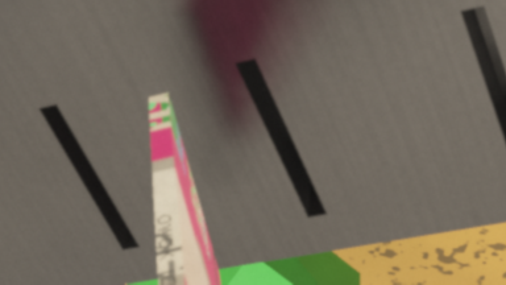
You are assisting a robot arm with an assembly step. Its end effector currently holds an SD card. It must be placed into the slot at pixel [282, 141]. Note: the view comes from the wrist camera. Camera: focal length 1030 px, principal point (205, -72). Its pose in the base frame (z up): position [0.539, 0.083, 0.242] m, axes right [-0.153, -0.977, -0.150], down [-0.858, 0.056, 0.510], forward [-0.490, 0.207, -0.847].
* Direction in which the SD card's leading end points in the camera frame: [-0.08, -0.35, 0.93]
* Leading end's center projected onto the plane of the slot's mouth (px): (199, 128)
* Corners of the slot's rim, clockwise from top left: (234, 63), (255, 58), (327, 214), (307, 217)
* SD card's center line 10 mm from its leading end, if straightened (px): (168, 260)
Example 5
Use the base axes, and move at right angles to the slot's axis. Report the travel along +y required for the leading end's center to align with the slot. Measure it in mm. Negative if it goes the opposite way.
-9.6
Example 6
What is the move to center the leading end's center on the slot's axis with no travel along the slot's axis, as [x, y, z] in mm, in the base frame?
[-2.2, -9.6, 0.0]
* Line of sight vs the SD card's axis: 35 degrees
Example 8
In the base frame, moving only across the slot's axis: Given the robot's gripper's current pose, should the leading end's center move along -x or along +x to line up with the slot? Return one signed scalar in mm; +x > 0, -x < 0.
-2.2
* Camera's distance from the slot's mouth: 12.2 cm
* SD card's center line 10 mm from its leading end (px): (191, 247)
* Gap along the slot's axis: 9.6 mm
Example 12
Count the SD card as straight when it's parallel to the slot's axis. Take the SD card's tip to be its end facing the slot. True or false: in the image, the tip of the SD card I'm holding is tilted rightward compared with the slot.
False
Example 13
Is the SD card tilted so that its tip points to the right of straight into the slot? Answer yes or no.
no
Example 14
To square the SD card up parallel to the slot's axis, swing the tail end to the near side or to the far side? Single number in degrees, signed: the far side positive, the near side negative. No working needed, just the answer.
12
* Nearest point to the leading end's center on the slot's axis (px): (275, 202)
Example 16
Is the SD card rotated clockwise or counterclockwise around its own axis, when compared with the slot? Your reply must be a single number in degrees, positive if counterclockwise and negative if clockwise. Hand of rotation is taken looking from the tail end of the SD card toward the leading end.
-9
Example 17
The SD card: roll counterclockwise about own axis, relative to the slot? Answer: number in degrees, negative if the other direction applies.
-9
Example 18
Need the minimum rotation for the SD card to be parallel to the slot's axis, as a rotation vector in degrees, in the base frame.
[-14, -8, 0]
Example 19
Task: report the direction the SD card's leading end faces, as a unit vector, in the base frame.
[-0.14, 0.25, -0.96]
